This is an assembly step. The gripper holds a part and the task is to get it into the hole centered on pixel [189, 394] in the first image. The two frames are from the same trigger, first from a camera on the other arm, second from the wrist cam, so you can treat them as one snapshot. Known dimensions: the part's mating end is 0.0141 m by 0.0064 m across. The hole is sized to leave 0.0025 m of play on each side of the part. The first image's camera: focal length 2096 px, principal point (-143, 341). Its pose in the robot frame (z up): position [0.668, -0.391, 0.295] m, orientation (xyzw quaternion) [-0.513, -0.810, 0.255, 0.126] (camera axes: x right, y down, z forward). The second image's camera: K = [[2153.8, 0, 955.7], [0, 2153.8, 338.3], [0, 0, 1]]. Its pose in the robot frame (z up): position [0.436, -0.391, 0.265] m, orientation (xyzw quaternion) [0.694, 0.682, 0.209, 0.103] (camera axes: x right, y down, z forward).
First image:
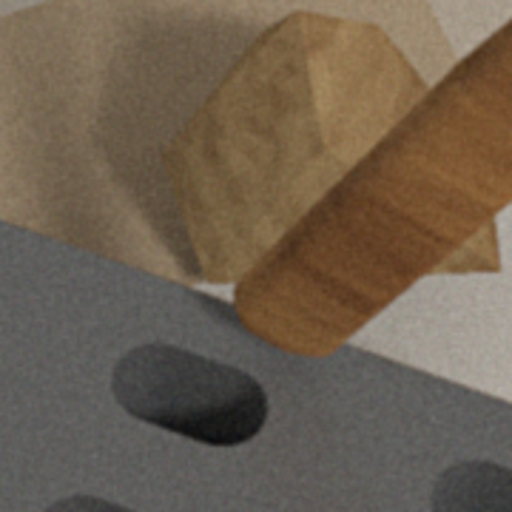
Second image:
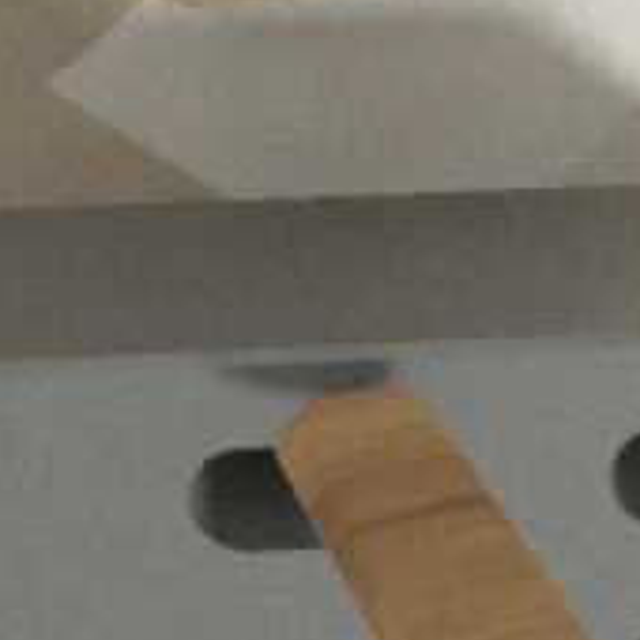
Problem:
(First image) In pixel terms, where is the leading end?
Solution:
(271, 329)
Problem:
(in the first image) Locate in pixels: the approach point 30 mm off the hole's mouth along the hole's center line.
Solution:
(210, 248)
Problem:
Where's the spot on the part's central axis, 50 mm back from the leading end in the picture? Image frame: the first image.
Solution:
(489, 130)
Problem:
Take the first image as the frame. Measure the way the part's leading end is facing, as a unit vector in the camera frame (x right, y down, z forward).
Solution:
[-0.25, 0.38, 0.89]
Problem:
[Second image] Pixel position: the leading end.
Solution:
(342, 413)
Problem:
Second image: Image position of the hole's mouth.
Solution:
(291, 498)
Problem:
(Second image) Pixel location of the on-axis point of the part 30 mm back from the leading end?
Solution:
(438, 567)
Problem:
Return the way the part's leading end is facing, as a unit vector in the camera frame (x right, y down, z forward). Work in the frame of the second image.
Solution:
[-0.48, -0.39, 0.79]
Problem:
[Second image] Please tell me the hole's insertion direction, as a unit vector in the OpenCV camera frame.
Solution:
[-0.15, -0.43, 0.89]
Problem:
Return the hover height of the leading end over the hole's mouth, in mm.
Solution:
3 mm
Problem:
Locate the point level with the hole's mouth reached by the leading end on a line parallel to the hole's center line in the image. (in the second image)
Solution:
(346, 396)
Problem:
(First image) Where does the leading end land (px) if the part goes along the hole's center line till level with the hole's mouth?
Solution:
(268, 344)
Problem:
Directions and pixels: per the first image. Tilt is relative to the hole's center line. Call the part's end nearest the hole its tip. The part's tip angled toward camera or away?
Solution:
away
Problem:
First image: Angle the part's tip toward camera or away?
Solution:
toward
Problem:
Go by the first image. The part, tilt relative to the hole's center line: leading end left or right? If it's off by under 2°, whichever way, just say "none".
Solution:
left
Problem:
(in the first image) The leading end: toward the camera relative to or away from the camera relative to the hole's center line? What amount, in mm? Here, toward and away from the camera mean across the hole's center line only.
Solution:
away, 9 mm
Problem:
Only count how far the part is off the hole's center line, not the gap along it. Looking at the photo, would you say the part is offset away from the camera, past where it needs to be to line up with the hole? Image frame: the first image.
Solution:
Yes
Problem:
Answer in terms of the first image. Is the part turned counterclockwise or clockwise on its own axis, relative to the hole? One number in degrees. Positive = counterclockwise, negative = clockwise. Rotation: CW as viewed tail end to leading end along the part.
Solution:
1
